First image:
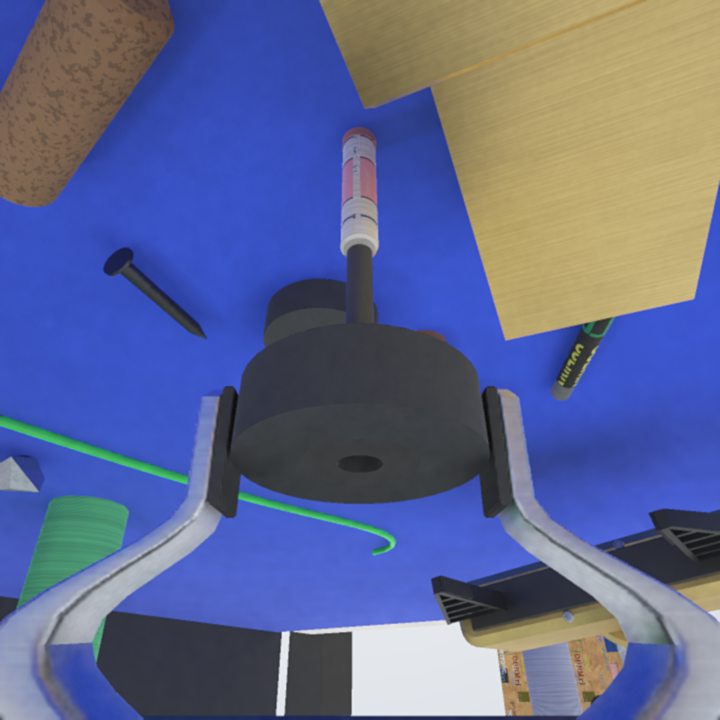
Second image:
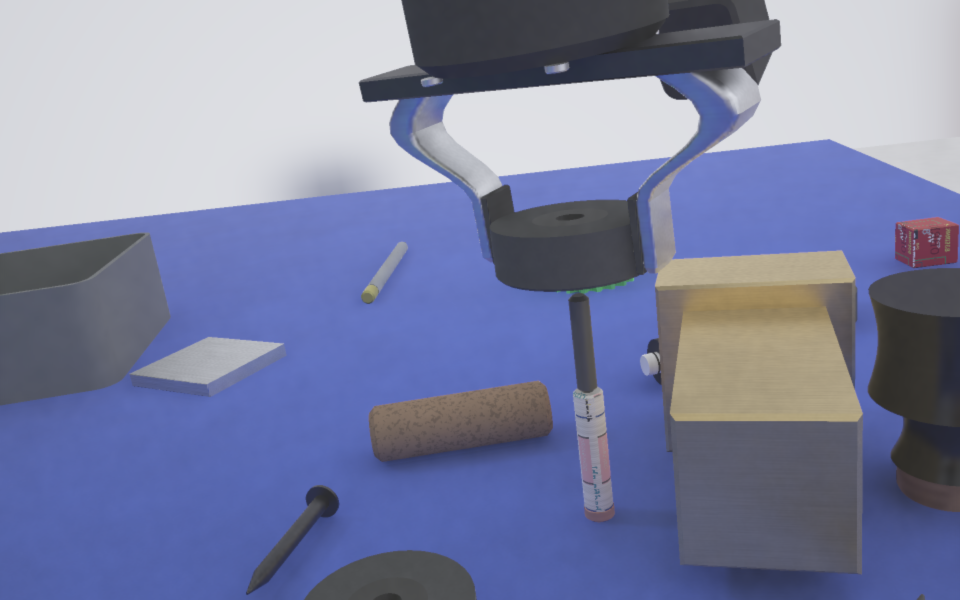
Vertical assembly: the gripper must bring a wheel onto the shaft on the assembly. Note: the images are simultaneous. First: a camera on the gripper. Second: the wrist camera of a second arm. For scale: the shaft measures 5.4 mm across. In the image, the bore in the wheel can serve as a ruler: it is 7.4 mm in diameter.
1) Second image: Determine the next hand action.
It's lined up and straight, so slide it straight on.
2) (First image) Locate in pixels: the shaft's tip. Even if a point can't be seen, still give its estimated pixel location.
(359, 356)
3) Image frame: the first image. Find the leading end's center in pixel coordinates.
(360, 391)
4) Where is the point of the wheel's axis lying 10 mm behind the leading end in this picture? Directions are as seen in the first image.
(360, 444)
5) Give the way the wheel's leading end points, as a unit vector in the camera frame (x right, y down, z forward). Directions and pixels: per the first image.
[0.00, -0.84, 0.55]
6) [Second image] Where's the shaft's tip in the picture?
(578, 295)
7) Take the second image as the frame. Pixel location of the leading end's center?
(575, 268)
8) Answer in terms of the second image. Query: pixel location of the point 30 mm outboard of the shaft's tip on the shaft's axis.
(566, 180)
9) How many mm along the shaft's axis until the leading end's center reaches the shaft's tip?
7.3 mm
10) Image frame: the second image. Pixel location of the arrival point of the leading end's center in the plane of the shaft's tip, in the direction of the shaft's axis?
(577, 295)
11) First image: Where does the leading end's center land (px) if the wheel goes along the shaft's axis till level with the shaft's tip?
(359, 356)
